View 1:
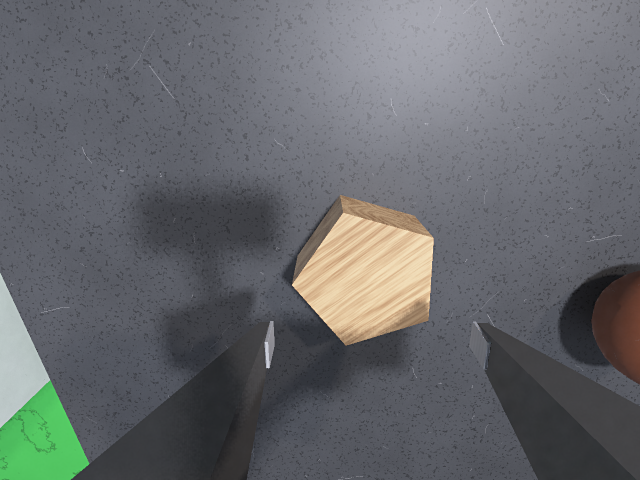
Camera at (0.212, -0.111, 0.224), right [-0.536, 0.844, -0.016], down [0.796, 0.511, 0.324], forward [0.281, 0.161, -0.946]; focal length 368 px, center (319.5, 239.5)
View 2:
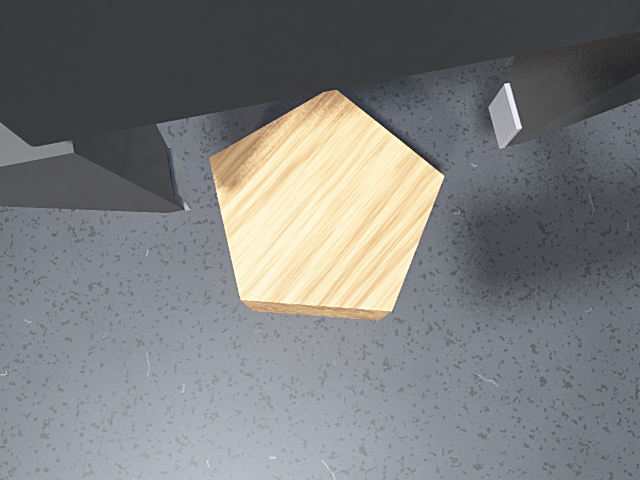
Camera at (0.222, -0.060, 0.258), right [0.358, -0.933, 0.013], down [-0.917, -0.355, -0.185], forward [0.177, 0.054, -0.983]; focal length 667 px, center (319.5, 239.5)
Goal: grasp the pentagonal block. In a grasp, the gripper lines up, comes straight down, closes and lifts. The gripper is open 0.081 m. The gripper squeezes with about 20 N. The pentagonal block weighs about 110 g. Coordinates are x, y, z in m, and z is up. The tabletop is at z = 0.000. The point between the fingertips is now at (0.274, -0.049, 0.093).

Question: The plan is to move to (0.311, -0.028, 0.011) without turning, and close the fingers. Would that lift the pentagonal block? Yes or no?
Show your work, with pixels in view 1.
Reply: Open fingertips: (290, 319) and (413, 319)
Their height above the table: 0.011 m
Way in: clear.
The fingers overlap it by 0.033 m from their tips.
They meet a corner or a slope.
That's too steep for friction to hold.
Answer: No

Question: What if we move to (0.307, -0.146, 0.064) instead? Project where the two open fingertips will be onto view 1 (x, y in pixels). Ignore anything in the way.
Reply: (69, 252) and (239, 252)

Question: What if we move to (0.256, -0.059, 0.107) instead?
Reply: (268, 306) and (494, 306)

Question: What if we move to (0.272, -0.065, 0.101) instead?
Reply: (237, 321) and (448, 322)

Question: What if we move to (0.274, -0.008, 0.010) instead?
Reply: (346, 290) and (472, 291)

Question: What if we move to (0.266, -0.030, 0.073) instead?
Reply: (323, 315) and (498, 315)

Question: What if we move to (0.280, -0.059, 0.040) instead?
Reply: (265, 278) and (413, 279)

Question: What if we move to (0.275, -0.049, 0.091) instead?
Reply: (273, 332) and (467, 333)

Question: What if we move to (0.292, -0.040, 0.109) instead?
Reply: (265, 400) and (474, 402)
